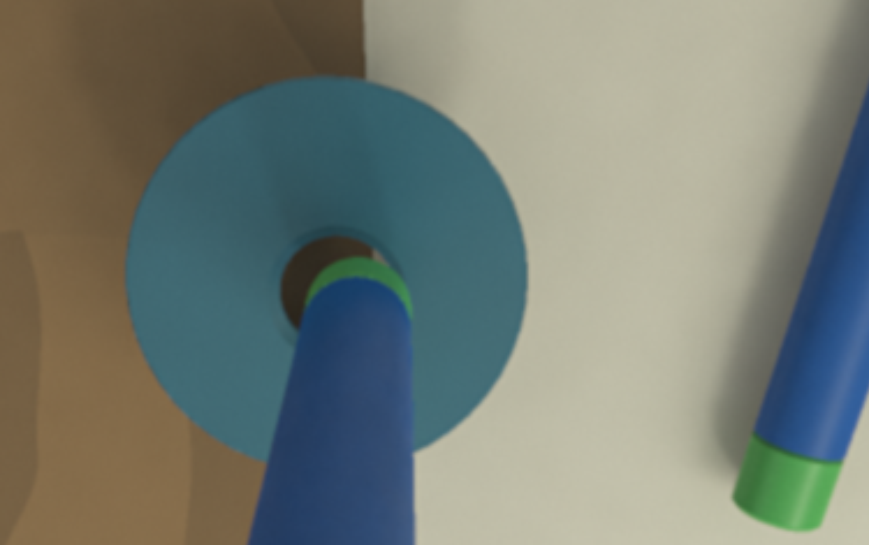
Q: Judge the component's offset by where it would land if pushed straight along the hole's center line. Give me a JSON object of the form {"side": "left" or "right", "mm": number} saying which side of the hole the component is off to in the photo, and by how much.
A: {"side": "right", "mm": 3.9}
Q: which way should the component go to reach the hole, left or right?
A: left
